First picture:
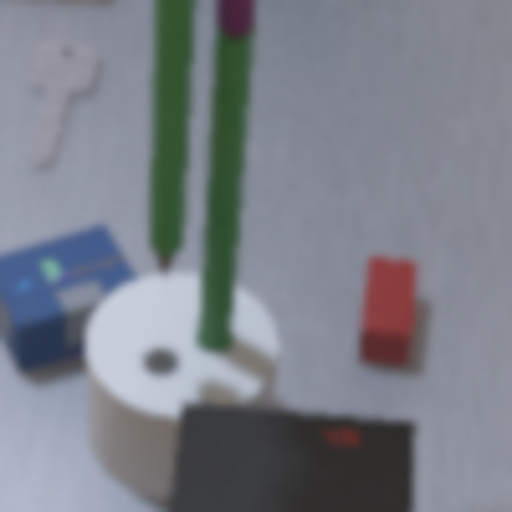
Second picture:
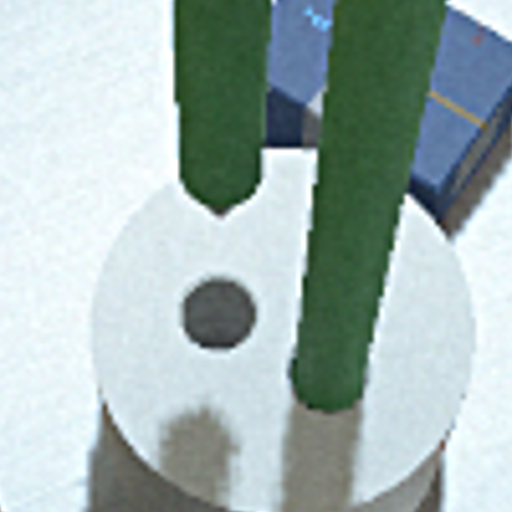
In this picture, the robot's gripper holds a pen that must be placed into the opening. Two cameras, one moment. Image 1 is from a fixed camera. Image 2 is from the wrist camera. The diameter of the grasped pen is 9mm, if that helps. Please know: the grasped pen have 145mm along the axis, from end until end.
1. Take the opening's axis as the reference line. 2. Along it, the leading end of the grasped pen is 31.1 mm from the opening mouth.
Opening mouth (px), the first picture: (161, 361)
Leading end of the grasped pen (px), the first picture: (164, 277)
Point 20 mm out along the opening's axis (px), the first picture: (163, 308)
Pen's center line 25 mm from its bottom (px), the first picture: (167, 204)
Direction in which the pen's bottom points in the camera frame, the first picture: [0.03, 0.66, 0.75]
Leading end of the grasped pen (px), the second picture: (220, 215)
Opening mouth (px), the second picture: (218, 313)
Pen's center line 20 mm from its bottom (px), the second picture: (221, 137)
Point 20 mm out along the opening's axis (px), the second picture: (218, 253)
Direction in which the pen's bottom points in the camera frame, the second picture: [-0.01, 0.49, 0.87]
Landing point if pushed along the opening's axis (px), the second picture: (220, 312)
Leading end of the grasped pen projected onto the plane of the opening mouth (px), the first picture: (161, 360)
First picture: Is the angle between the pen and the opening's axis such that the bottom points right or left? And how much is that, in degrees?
0°
